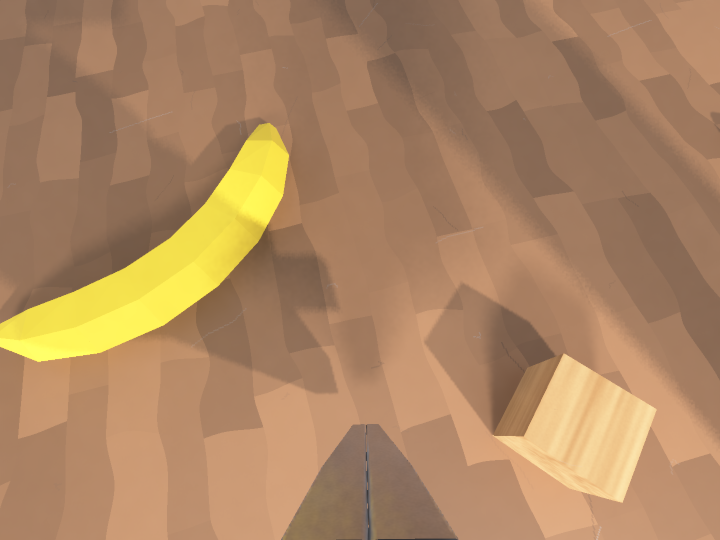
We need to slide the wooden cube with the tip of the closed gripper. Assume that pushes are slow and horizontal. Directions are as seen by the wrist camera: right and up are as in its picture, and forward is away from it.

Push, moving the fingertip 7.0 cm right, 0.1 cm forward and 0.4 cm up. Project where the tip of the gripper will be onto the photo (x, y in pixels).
(558, 425)

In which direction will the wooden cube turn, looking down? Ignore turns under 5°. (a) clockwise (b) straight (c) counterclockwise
c
